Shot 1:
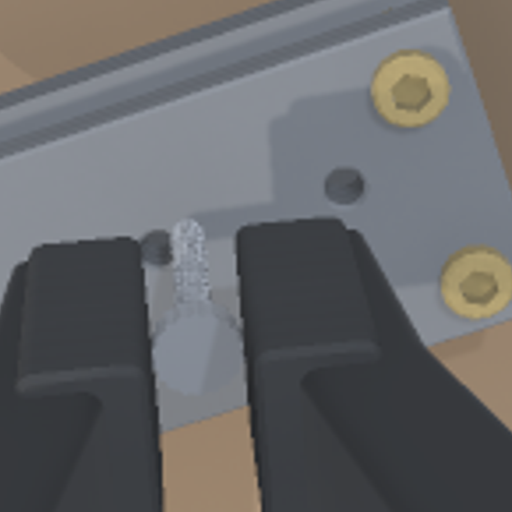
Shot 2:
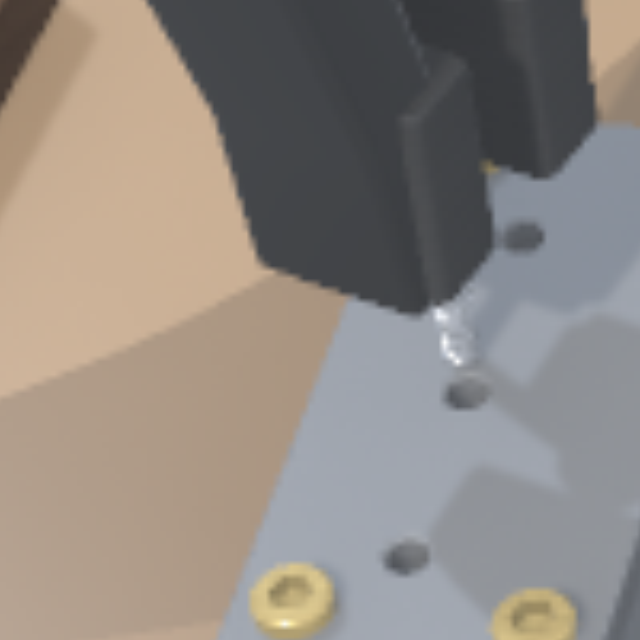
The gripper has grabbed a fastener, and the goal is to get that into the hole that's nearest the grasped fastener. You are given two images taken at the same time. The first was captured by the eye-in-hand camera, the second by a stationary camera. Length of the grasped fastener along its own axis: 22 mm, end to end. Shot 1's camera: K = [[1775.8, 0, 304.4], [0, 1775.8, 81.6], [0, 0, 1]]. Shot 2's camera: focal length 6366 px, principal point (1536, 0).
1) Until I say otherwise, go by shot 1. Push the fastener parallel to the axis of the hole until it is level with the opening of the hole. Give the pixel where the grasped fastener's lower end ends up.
(187, 228)
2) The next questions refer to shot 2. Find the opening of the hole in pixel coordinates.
(466, 391)
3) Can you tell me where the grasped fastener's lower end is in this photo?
(461, 353)
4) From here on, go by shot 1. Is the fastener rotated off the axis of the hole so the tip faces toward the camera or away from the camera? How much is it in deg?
away, 0.4 deg
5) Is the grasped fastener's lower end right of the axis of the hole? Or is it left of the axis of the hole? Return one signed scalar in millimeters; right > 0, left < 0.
2.4
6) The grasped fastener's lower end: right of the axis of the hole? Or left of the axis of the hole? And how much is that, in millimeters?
right, 2.4 mm
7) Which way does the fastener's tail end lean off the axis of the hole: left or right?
right
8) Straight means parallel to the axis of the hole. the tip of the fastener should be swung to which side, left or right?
right
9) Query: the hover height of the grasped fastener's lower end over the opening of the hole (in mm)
1.1 mm
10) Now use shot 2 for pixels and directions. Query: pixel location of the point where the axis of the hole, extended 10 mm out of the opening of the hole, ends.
(447, 310)
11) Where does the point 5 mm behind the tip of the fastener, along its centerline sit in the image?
(454, 310)
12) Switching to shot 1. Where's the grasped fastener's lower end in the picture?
(187, 234)
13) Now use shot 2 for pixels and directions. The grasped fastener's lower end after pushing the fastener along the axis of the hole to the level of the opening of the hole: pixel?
(463, 361)
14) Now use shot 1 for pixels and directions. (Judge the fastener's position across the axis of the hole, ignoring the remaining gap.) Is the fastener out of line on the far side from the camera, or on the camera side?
On the camera side, 2.3 mm.
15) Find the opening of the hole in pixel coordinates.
(159, 250)
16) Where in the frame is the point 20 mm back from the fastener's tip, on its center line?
(197, 344)
